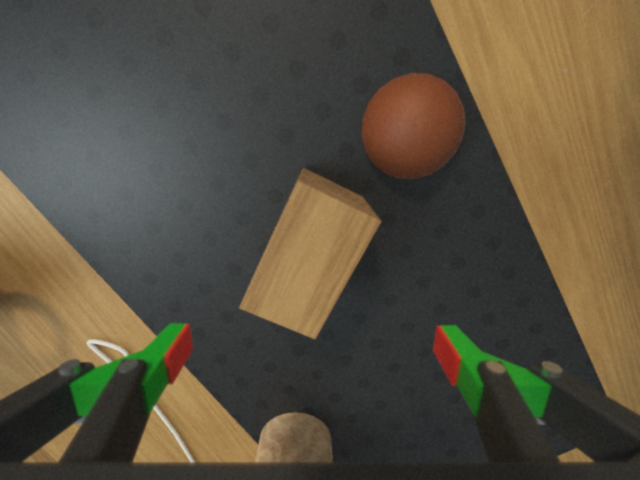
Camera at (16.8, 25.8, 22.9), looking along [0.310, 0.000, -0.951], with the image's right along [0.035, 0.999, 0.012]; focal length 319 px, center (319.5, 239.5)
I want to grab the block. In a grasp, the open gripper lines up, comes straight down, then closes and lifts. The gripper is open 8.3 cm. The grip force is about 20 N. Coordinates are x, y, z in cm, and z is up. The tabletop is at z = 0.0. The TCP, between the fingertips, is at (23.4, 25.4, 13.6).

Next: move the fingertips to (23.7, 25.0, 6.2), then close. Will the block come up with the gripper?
Yes
